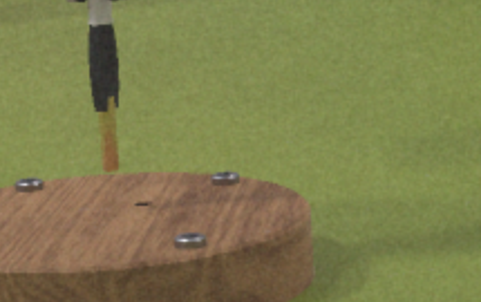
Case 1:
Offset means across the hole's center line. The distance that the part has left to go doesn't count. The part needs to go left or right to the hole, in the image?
Right
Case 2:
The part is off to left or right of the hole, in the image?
Left
